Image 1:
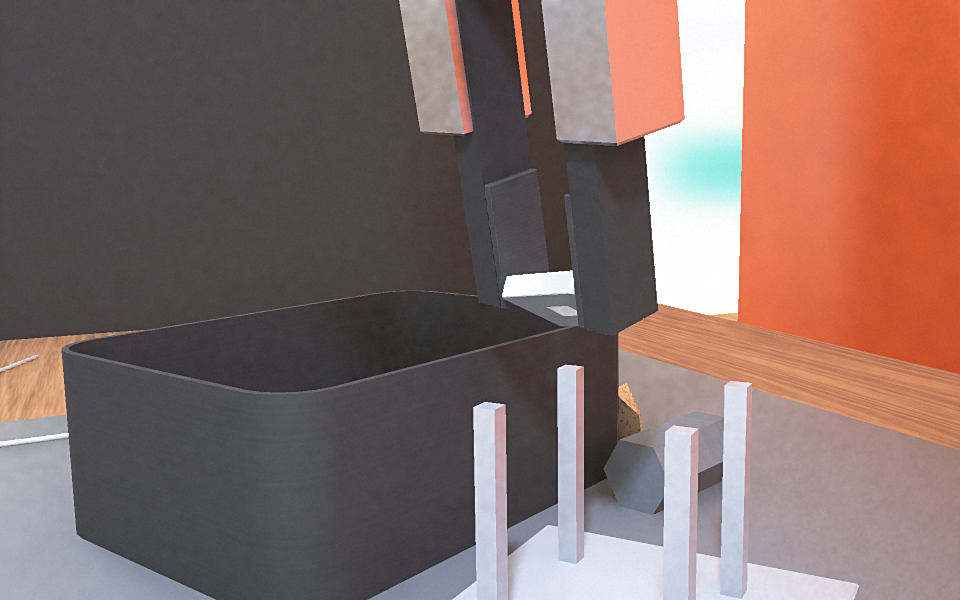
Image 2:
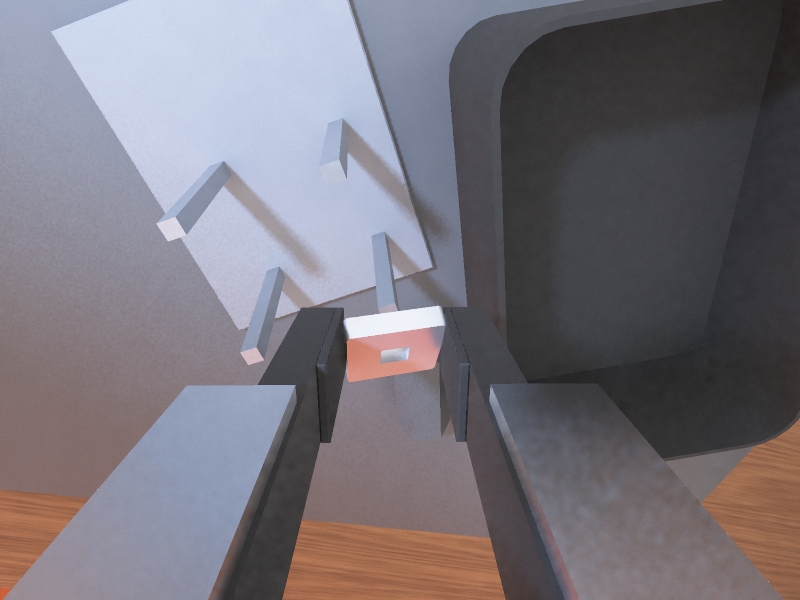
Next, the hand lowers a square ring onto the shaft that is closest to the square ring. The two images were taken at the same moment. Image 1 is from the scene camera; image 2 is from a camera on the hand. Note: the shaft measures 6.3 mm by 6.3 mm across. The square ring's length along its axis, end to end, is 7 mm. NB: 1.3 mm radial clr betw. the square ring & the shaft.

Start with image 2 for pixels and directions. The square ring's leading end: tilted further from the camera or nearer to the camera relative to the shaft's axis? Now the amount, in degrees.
26° nearer
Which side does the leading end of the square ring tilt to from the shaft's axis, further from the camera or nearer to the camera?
nearer
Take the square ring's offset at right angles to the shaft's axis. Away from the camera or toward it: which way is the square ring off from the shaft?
toward
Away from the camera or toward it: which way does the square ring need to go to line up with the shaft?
away
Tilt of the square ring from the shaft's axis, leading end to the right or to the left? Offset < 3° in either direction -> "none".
left
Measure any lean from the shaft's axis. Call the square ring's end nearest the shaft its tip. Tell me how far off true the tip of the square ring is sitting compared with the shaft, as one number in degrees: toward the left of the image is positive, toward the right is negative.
5°
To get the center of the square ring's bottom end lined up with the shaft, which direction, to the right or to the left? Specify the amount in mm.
0.6 mm right
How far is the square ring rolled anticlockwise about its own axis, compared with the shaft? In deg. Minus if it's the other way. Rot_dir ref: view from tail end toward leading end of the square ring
-19
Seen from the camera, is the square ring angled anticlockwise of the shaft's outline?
No
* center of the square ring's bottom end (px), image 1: (565, 311)
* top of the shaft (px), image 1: (570, 367)
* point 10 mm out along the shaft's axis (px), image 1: (570, 336)
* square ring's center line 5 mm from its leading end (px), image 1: (568, 295)
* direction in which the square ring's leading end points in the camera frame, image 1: [-0.21, 0.94, -0.25]
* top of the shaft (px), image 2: (389, 312)
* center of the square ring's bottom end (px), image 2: (390, 335)
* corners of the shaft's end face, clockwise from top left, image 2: (377, 308), (395, 302), (400, 317), (383, 322)
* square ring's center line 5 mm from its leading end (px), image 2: (393, 349)
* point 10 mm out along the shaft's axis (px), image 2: (391, 329)
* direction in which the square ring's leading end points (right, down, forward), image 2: [-0.21, -0.82, 0.53]
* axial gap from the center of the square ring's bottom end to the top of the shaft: 18.3 mm
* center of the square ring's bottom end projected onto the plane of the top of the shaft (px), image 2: (386, 305)
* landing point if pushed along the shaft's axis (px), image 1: (566, 369)
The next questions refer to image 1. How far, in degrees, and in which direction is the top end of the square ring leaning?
11° to the right
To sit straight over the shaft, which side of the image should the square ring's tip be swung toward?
Right
